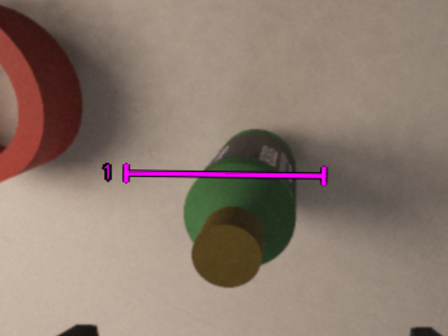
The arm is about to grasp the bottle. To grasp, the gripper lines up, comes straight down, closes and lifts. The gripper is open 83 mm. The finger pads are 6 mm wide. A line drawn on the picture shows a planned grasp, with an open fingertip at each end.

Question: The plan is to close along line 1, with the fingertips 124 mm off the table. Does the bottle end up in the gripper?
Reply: No.
